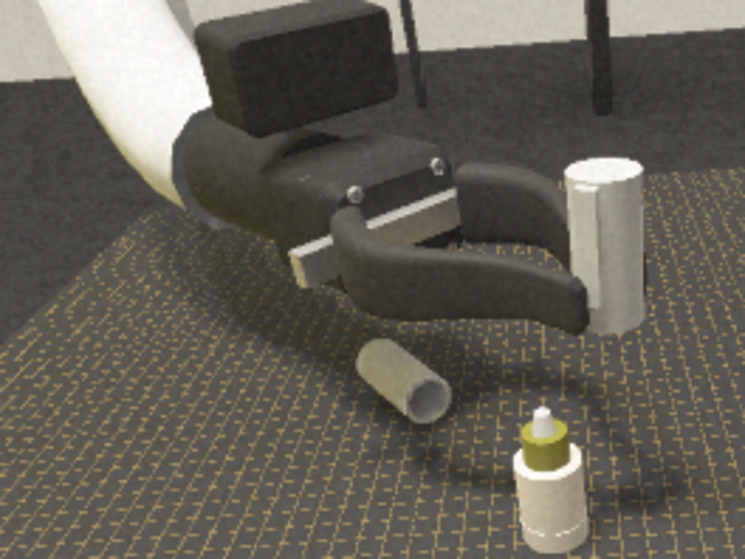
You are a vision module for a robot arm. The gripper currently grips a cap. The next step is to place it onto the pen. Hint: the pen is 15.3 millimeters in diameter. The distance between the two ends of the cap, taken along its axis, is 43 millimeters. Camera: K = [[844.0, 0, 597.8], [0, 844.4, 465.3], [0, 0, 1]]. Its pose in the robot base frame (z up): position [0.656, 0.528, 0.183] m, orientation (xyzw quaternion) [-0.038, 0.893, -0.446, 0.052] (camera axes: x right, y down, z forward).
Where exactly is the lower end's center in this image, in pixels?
(609, 319)
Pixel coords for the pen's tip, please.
(542, 412)
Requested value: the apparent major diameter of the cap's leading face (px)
69 px
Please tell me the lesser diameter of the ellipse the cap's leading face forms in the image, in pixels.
31 px
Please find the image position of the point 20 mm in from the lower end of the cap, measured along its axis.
(607, 252)
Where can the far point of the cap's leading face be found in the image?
(607, 304)
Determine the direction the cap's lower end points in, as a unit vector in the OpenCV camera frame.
[0.05, 0.81, 0.59]
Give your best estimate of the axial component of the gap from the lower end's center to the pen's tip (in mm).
23.7 mm
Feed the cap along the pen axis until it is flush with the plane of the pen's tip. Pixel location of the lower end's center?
(613, 388)
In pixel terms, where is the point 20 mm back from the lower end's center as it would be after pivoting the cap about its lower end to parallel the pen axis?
(606, 253)
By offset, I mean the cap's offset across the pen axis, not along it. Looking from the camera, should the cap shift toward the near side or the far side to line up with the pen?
Near side
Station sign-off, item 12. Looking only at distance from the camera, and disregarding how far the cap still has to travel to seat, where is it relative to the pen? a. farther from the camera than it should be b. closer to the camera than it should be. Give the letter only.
a
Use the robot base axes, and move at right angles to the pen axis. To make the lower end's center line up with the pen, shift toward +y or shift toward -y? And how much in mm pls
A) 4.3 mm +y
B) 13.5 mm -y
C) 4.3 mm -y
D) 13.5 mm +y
D
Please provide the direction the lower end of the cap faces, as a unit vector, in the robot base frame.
[0.01, 0.01, -1.00]
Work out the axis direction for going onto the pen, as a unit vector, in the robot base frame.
[0.00, 0.00, -1.00]
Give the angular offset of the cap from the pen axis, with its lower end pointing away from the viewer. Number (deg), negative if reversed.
-0.7
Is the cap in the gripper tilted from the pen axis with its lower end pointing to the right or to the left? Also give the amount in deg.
left, 0.8°
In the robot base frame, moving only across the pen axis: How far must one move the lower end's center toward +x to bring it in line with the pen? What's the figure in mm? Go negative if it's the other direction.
20.0
